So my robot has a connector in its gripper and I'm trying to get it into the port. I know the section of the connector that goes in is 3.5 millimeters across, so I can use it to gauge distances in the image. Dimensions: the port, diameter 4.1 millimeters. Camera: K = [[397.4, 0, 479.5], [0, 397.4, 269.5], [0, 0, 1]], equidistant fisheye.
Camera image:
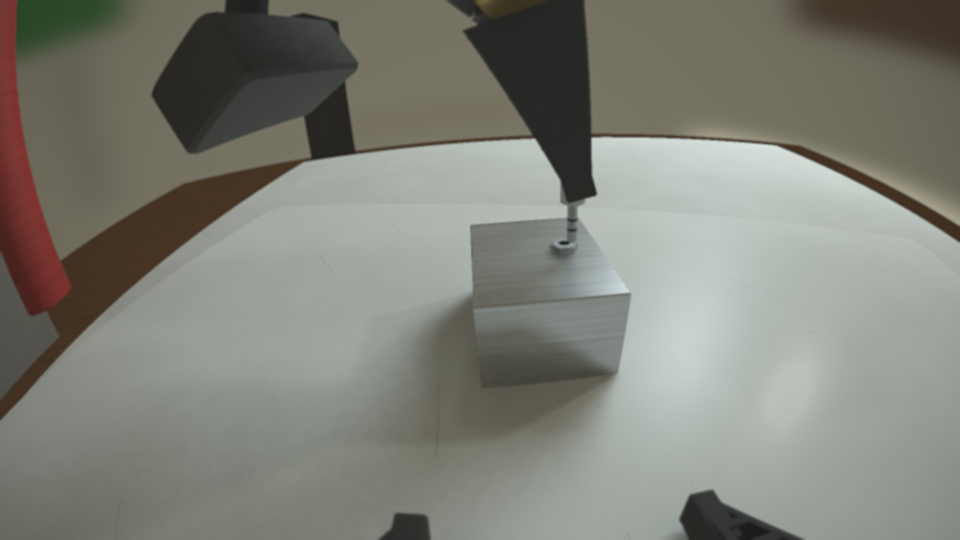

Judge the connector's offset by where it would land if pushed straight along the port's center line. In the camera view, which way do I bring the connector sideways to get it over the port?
To the left

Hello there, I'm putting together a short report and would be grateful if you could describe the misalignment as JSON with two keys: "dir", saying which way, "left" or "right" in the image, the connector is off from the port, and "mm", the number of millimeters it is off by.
{"dir": "right", "mm": 2.6}

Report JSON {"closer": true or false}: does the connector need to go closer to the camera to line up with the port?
{"closer": false}
